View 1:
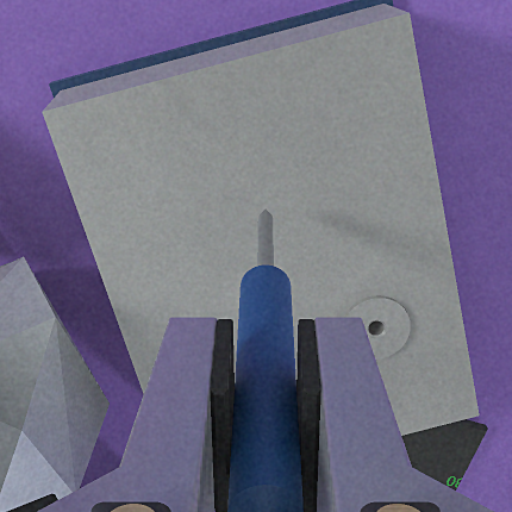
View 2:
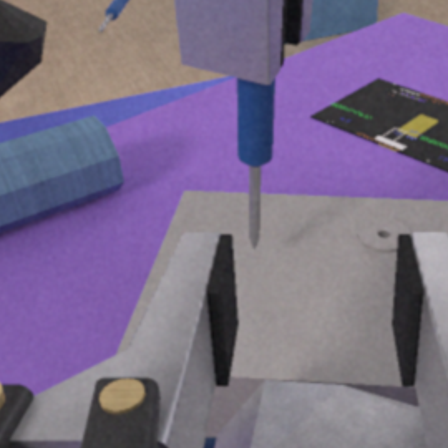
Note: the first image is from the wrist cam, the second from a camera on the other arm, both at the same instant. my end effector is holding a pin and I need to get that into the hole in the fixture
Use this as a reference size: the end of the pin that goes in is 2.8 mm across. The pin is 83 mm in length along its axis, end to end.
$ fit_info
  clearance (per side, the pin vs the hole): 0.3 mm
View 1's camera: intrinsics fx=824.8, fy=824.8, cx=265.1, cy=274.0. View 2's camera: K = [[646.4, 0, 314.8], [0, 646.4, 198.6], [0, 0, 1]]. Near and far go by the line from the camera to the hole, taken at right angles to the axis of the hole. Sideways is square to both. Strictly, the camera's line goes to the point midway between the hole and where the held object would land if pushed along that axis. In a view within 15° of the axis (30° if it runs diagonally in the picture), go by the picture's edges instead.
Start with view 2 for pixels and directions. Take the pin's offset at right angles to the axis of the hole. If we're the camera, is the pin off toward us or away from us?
toward us
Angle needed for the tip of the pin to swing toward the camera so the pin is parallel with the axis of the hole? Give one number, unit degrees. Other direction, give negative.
6
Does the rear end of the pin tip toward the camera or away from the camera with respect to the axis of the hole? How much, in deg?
6 deg toward
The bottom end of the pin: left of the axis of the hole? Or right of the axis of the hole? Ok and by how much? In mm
35.4 mm left
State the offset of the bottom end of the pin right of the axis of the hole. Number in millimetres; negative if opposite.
-35.4
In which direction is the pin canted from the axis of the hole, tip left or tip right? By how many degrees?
4 deg left
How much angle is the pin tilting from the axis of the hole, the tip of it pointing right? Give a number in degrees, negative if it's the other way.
-4
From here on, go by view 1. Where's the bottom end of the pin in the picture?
[265, 209]
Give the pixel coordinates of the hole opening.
[376, 329]
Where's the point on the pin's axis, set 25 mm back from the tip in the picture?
[265, 270]
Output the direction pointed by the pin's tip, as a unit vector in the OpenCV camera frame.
[0.00, -0.47, 0.88]
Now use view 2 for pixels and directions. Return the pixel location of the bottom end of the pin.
[254, 248]
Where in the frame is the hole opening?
[384, 232]
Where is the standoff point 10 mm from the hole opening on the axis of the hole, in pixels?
[386, 204]
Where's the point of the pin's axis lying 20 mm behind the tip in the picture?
[254, 191]
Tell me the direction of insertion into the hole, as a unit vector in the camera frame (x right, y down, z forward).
[0.00, 0.82, 0.58]
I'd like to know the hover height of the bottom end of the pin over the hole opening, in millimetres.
5.8
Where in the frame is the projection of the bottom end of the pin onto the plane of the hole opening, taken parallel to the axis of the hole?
[255, 265]
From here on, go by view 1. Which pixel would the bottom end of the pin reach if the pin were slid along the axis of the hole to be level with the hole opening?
[263, 200]
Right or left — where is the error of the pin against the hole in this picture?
Left
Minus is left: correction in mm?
12.5 mm
